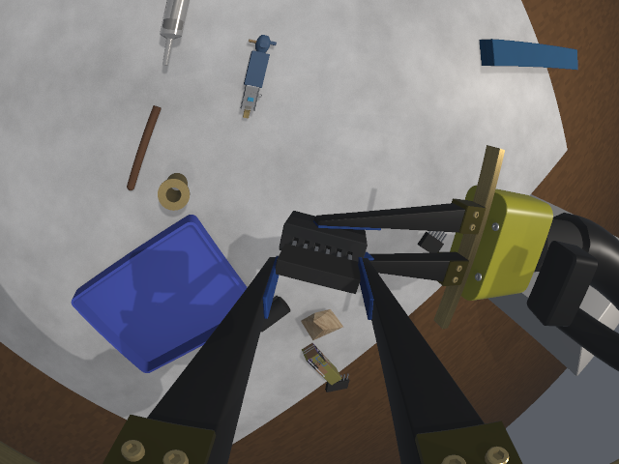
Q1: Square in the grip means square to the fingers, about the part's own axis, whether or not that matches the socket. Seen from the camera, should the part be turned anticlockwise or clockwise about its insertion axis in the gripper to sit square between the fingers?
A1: Anticlockwise

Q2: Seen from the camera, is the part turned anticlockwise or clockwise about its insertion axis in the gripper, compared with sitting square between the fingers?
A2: Clockwise

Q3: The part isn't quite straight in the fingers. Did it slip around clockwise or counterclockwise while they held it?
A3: It slipped around clockwise, 13 degrees.
